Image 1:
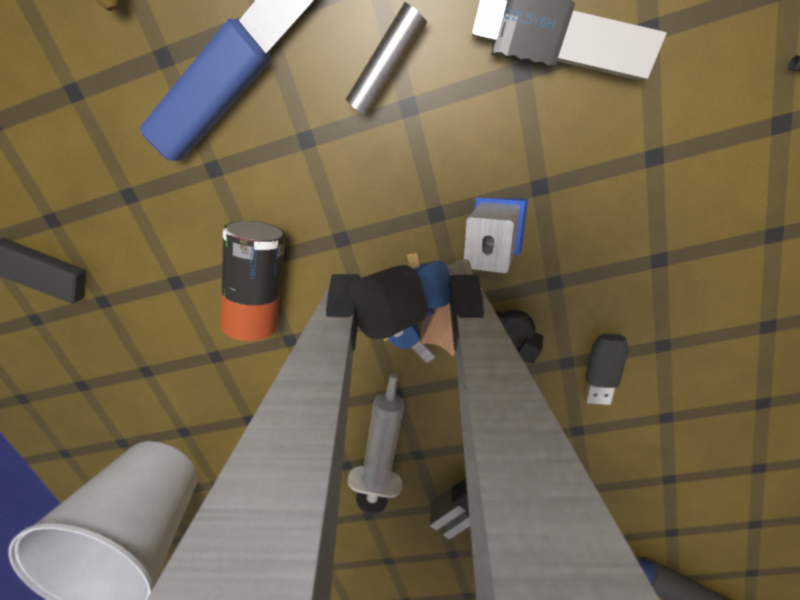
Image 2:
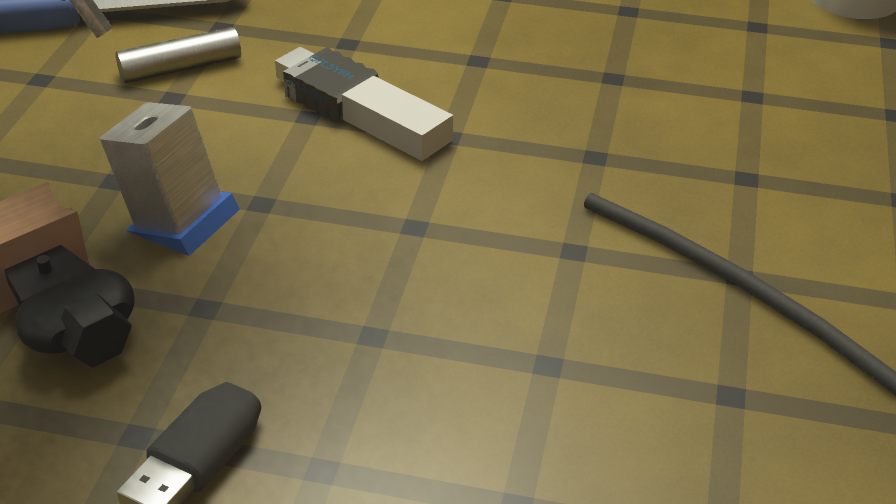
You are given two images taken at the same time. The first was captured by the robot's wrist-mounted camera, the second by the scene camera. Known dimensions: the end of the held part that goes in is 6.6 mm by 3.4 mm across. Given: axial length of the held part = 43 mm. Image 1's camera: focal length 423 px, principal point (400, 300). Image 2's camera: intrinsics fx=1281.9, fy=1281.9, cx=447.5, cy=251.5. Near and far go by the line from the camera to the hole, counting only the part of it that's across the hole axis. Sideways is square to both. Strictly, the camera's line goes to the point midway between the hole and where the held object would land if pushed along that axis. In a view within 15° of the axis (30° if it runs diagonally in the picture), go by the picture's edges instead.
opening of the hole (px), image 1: (487, 245)
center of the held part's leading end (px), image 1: (467, 268)
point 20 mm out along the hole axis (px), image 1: (478, 262)
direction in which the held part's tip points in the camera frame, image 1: [0.69, -0.30, 0.66]
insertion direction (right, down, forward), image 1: [0.33, -0.40, 0.86]
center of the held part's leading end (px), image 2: (105, 33)
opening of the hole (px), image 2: (145, 122)
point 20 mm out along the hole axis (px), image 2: (121, 56)
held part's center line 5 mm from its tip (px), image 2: (93, 16)
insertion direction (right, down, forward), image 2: [0.20, 0.82, 0.54]
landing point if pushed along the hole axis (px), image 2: (138, 122)
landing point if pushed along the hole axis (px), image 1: (480, 245)
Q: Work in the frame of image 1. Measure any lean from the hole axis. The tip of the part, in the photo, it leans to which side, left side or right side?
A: right
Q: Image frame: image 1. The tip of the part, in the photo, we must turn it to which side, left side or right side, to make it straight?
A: left
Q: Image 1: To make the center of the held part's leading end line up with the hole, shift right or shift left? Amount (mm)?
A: 2.4 mm right
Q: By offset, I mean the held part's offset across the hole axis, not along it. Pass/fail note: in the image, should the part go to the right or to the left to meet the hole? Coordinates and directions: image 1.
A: To the right
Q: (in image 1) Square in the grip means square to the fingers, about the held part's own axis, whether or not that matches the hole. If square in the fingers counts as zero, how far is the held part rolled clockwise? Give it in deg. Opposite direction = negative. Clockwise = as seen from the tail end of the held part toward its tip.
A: -22
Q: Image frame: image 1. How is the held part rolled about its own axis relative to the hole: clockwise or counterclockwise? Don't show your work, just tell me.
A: counterclockwise
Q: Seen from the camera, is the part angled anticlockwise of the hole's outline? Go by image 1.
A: Yes
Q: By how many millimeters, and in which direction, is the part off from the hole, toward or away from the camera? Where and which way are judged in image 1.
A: 1.1 mm away from the camera
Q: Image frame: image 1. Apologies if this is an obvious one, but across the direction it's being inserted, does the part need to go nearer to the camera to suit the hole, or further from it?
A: nearer
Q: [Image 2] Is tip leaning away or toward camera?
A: toward
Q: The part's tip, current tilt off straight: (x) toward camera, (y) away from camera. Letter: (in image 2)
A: x
